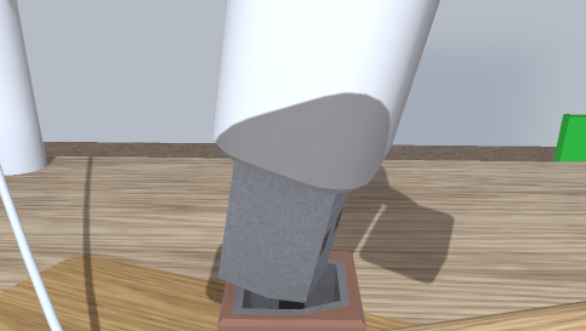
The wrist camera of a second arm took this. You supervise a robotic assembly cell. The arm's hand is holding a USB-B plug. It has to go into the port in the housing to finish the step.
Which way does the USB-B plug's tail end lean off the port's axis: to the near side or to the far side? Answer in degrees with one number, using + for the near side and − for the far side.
9
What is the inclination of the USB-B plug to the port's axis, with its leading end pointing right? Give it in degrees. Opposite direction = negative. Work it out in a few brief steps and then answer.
Leading end at (276, 270)
20 mm back along its center line: (330, 28)
If it were straight, that would be at (274, 13)
The difference has a component of 55.4 px right
At about 15.29 px/mm, that's 55.4 / 15.29 = 3.6 mm
Its tail end leans asin(3.6 / 20) = 10° that way, so its leading end points left
So: -10
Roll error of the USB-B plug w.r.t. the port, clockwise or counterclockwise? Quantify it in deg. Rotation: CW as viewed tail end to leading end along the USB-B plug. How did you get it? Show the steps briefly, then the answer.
Across its leading end, its midline runs from (238, 255) to (315, 285)
Matched to the port, that would run from (234, 263) to (318, 277)
So it's rolled about 20° clockwise
So: Clockwise, 20 deg
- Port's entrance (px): (291, 281)
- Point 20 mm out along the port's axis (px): (293, 31)
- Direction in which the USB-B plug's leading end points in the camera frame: [-0.18, 0.75, 0.64]
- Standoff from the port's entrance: 1.1 mm
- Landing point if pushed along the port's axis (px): (276, 281)
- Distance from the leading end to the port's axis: 1.3 mm
